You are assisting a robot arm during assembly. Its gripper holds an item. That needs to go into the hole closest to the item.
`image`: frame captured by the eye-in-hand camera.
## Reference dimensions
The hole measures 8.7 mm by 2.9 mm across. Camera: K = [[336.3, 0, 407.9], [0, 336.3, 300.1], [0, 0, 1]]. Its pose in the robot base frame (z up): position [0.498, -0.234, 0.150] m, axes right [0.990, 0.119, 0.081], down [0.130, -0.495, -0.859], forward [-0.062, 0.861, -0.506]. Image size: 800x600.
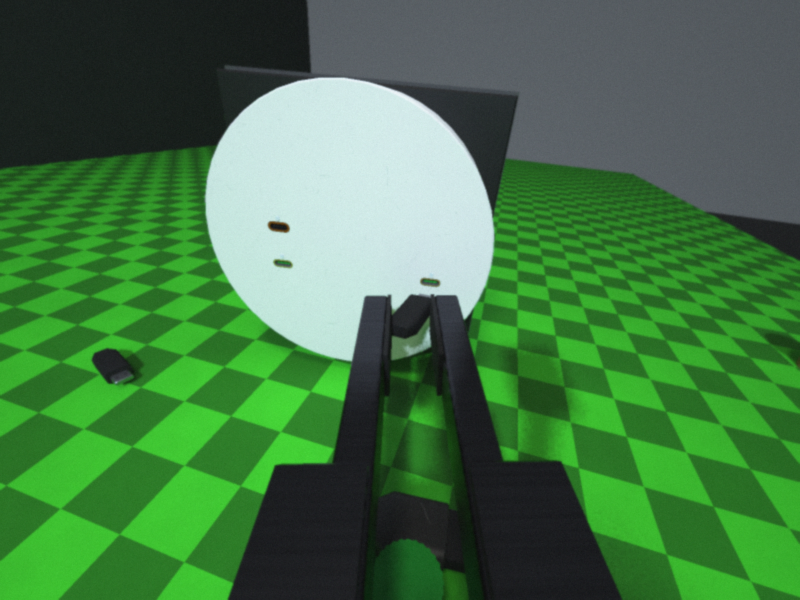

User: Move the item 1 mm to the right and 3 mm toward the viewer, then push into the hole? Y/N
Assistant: No. Tilt the item's rear end 16° to the right, pivoting on its tip. Roll it 5° clockwise, as seen from its rear end. Then make that move, and slide it straight in.
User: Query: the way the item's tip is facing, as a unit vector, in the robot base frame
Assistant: [0.27, 0.96, 0.00]
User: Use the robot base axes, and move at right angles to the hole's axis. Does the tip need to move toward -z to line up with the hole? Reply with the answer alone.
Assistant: no
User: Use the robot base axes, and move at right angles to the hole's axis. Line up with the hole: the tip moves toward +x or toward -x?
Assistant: +x
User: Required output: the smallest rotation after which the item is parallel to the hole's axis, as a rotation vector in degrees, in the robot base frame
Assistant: [0, 0, 16]
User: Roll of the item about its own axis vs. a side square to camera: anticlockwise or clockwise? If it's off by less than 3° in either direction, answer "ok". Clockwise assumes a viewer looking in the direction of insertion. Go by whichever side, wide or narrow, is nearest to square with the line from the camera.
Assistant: anticlockwise
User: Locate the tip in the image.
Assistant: [426, 296]
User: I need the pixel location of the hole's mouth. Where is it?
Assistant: [430, 282]
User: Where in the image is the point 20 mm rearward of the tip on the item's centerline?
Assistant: [410, 317]
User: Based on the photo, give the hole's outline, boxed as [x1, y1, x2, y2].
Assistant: [421, 279, 439, 285]
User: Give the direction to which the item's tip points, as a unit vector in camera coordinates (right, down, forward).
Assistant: [0.38, -0.44, 0.81]
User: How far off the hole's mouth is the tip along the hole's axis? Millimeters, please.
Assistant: 10 mm
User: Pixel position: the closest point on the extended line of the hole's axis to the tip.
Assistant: [428, 291]
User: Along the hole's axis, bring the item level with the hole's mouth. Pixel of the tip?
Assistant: [427, 287]
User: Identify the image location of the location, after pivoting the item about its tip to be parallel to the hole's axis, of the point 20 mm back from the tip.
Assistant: [422, 320]
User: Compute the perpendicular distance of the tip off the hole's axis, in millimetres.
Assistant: 3
